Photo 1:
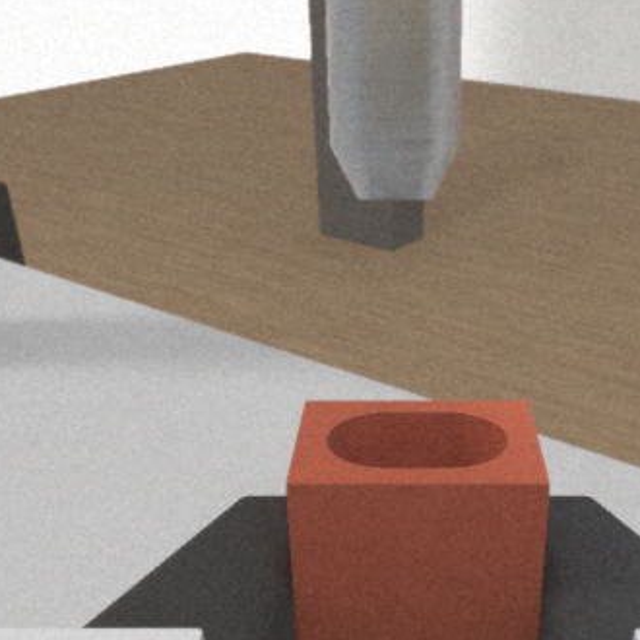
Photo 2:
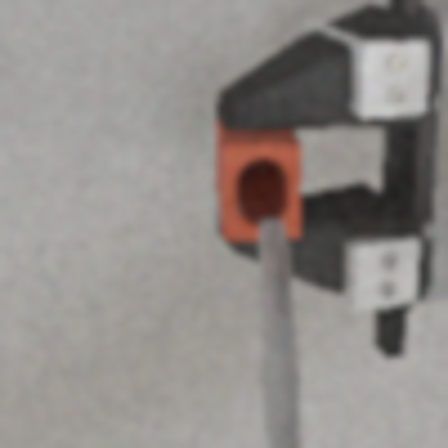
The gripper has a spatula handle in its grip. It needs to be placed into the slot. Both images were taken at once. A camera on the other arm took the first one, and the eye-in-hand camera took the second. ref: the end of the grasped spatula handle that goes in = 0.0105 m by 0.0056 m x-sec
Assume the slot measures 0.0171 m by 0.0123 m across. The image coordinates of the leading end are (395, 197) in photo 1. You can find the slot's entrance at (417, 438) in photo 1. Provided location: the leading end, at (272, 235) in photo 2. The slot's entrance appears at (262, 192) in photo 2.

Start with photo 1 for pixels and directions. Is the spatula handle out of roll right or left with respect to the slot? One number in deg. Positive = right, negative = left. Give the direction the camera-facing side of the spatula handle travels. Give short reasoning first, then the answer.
Across its leading end, its midline runs from (357, 197) to (432, 197)
Matched to the slot, that would run from (357, 197) to (432, 197)
So it's rolled about 0°
=> 0
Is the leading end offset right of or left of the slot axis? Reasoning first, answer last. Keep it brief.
Leading end at (395, 197), slot at (417, 438)
Gap along the axis ≈ 22.0 mm
Pushed straight in, it lands at (397, 439)
Its miss has a component of 20.1 px left
Scale that way ≈ 10.63 px/mm
Offset = 20.1 / 10.63 = 1.9 mm
=> left
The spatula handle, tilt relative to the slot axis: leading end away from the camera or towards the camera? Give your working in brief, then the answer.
If it were straight, the spatula handle would be seen about 78° from end-on
It's seen about 83° from end-on
Its back end leans 83 - 78 = 5° away from the camera, so its leading end points towards the camera
=> towards
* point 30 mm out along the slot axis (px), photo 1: (418, 92)
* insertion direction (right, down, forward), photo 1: [0.00, 0.86, 0.50]
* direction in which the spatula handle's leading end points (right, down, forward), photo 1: [0.00, 0.90, 0.43]
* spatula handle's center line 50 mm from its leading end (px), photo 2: (278, 345)
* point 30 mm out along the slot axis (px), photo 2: (275, 241)
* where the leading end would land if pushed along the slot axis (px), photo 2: (262, 200)
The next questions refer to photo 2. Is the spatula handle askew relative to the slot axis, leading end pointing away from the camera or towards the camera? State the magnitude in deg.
away, 1 degree
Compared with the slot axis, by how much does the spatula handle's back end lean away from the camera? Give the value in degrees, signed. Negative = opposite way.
-1
